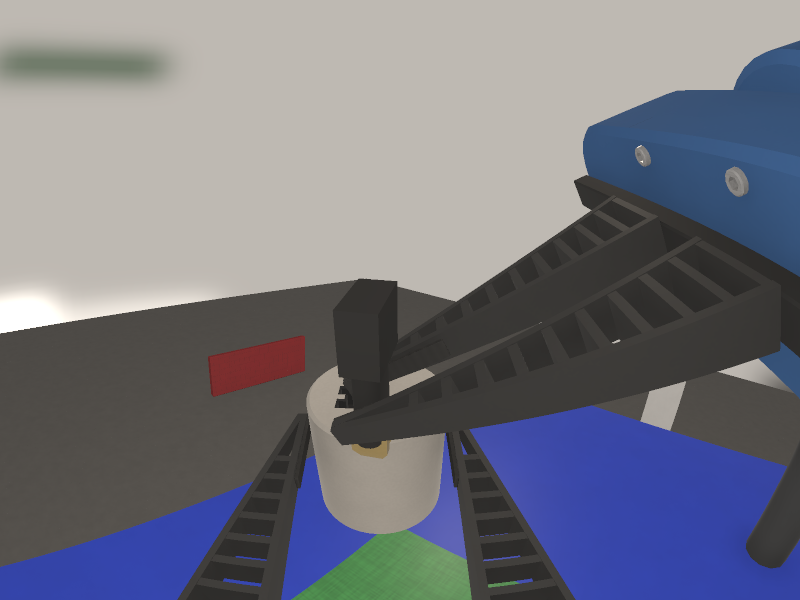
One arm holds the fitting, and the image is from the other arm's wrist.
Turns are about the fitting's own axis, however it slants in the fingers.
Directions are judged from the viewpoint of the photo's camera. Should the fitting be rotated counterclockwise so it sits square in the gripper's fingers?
Yes
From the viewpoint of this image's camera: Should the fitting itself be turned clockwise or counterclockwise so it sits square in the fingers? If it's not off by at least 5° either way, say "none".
Counterclockwise
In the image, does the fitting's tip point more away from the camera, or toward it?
Away
